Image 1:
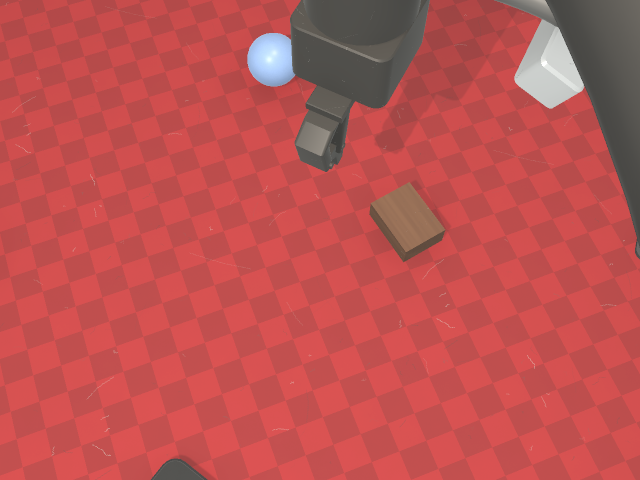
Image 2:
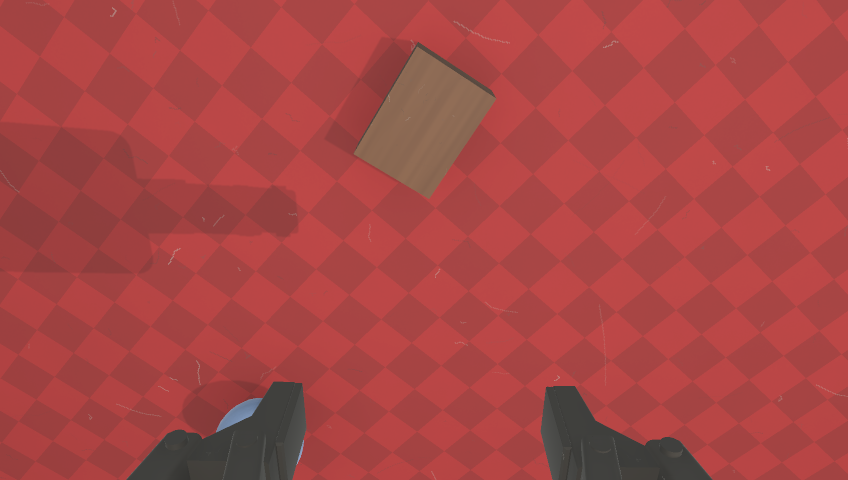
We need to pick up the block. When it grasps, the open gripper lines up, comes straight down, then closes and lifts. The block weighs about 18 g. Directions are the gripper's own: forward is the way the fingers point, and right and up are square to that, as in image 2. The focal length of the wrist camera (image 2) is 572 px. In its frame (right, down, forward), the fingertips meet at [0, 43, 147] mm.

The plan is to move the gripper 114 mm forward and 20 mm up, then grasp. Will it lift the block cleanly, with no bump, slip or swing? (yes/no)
no
